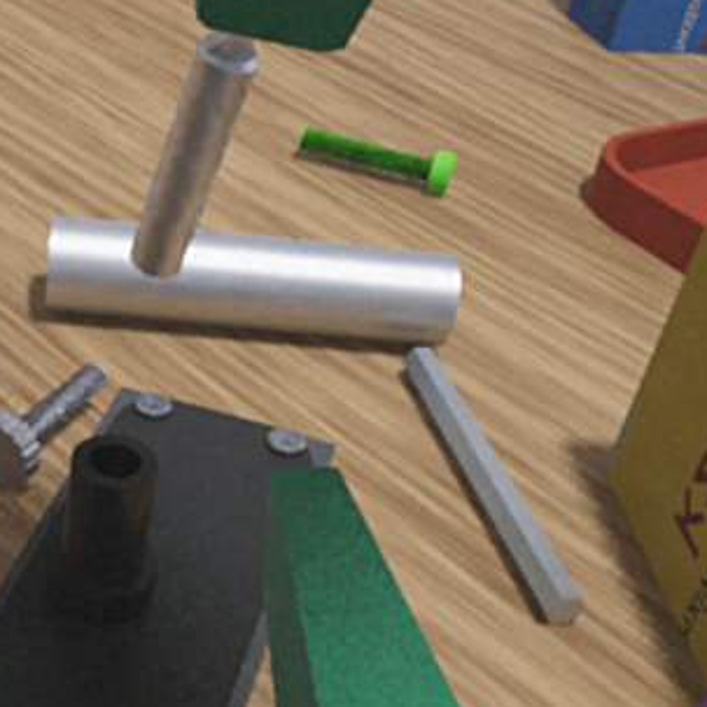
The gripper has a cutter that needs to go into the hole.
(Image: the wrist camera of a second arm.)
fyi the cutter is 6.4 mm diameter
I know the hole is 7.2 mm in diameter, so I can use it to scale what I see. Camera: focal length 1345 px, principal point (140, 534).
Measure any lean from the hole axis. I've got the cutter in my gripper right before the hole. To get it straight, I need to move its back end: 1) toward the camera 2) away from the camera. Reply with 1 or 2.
2
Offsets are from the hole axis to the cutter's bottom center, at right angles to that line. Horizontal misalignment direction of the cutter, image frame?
right
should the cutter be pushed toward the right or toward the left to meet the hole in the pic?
toward the left
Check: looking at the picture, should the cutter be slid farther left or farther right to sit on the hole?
Farther left
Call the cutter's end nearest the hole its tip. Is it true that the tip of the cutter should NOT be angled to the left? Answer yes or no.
yes
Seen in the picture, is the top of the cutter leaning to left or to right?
right
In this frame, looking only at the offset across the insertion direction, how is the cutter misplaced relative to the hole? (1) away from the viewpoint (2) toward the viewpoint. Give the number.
1
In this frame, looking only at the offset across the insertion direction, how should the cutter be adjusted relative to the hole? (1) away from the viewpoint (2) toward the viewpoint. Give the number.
2
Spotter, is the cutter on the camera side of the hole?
No
